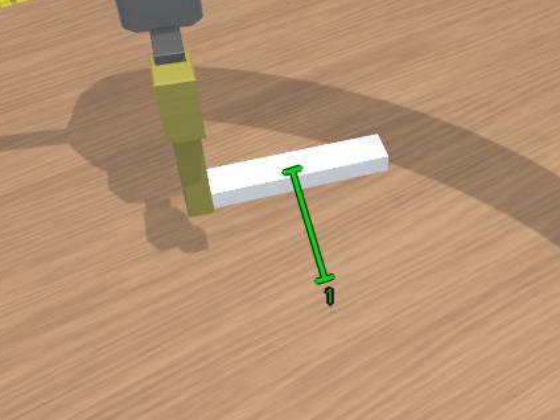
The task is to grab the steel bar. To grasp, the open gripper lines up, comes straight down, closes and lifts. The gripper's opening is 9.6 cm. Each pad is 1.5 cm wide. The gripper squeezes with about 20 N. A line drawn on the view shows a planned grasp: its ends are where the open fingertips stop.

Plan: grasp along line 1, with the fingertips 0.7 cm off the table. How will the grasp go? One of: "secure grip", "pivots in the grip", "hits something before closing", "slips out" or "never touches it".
hits something before closing
